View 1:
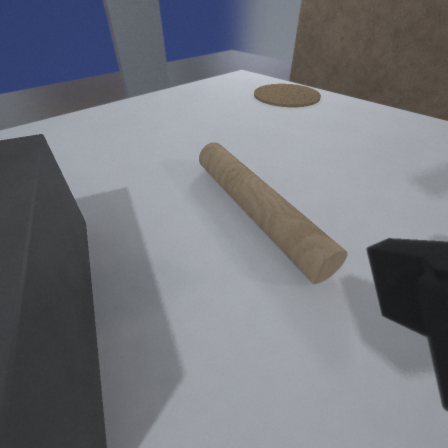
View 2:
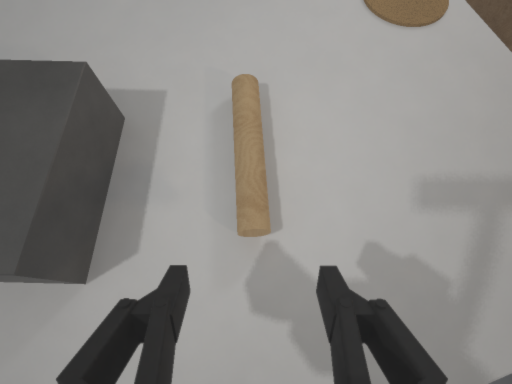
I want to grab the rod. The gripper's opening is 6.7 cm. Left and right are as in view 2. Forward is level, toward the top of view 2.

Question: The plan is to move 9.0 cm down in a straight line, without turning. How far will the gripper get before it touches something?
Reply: About 7.0 cm
